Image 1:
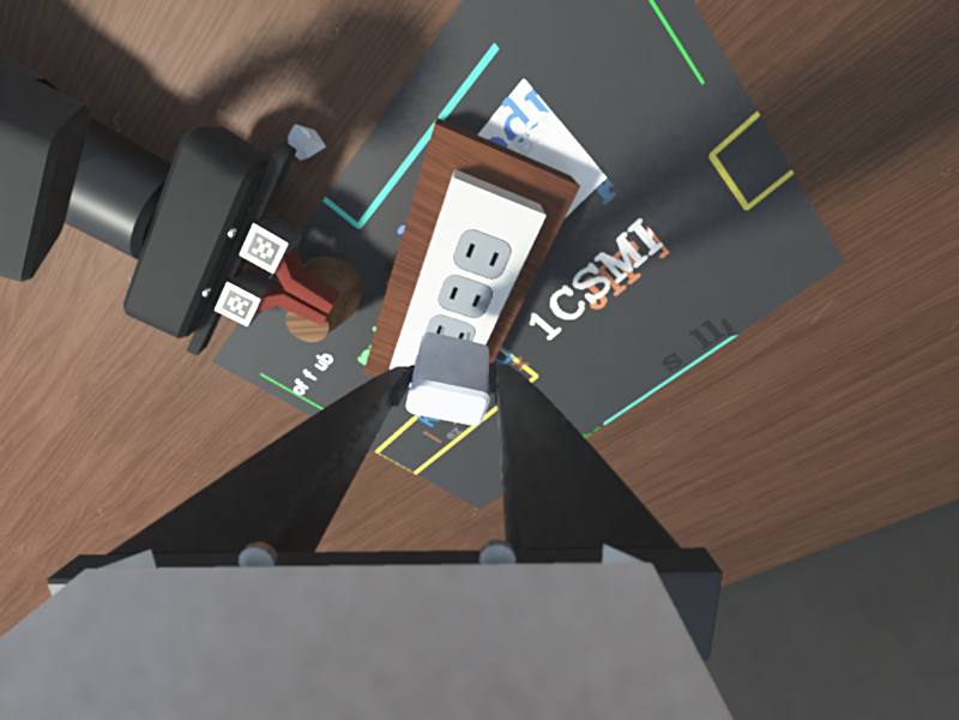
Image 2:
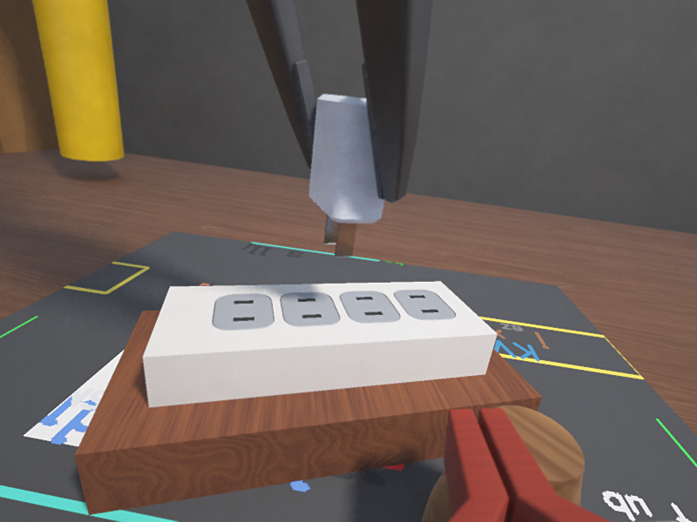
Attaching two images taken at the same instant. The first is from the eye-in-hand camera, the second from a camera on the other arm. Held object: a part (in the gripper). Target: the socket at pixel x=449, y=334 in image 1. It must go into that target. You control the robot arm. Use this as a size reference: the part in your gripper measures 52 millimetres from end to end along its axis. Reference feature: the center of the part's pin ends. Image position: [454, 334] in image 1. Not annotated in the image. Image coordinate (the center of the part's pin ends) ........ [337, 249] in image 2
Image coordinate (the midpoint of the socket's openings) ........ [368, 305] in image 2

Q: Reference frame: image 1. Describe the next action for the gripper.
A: Roll the part 6° clockwise, as seen from its tail end. Shift the part 2.5 mm left and 16.2 mm farther from the camera. Then guide it straight in.
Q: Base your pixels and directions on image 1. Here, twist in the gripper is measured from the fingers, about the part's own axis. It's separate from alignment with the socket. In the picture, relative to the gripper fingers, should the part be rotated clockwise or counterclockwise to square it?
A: It should be rotated counterclockwise.
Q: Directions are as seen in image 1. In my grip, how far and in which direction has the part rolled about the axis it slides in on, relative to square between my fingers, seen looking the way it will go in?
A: 17° clockwise
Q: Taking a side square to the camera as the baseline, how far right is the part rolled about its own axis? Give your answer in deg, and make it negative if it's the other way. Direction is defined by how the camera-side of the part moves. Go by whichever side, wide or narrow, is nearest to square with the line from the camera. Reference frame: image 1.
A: 8
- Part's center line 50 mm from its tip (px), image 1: [448, 402]
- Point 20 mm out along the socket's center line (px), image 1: [448, 354]
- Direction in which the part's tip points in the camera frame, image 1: [0.01, -0.59, 0.81]
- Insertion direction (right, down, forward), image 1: [-0.02, -0.58, 0.82]
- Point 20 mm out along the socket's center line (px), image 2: [375, 261]
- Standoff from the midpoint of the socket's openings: 25.5 mm
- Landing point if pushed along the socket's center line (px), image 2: [331, 309]
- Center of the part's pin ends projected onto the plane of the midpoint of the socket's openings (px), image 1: [456, 309]
